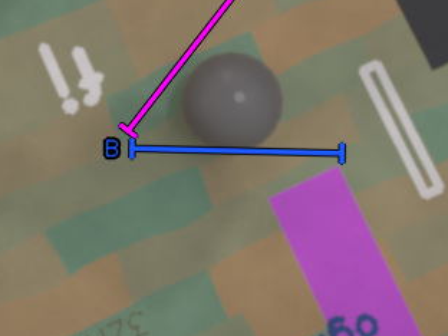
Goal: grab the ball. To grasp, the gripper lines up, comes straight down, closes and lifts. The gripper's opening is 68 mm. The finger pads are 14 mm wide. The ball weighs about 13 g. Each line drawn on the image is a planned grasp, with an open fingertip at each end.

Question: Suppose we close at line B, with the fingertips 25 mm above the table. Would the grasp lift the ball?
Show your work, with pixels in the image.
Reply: Open fingertips: [131, 148] and [342, 153]
Way in: clear.
The fingers overlap it by 6 mm from their tips.
They meet a corner or a slope.
That's too steep for friction to hold.
Answer: No
